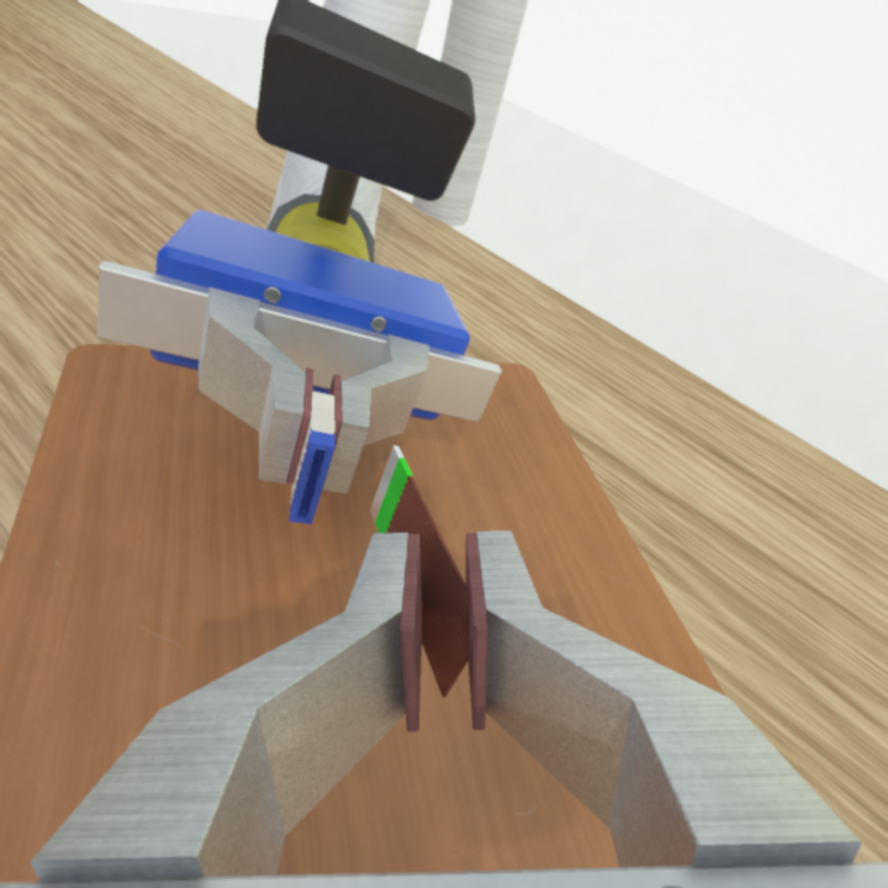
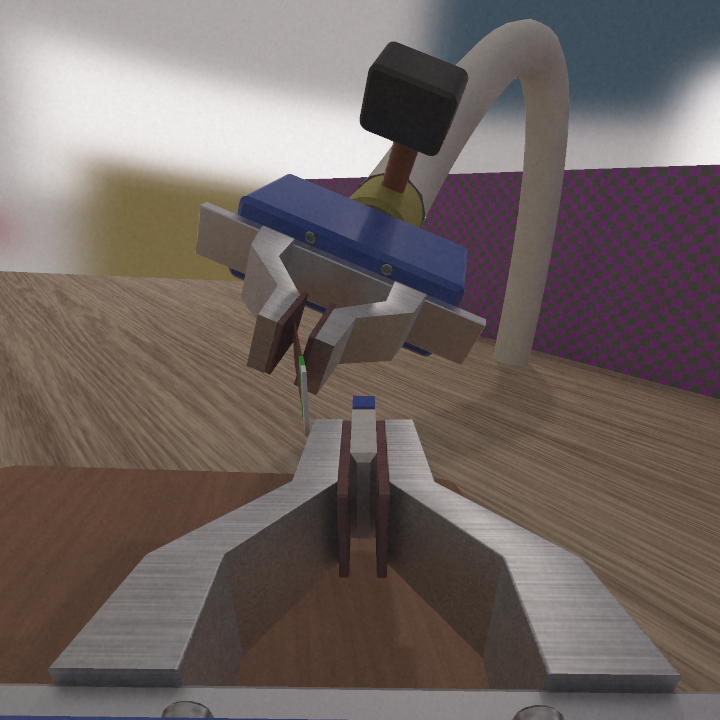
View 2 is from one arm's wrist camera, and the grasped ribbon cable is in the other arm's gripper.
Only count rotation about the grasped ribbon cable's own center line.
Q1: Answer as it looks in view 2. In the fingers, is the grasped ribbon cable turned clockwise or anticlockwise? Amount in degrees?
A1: 22° anticlockwise

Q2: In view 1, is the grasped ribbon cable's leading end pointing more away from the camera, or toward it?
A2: Away

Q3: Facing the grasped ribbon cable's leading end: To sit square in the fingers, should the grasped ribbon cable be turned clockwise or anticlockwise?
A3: Clockwise

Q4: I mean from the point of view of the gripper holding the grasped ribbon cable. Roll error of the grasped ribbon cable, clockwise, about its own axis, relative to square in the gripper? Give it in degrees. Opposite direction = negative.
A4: 22
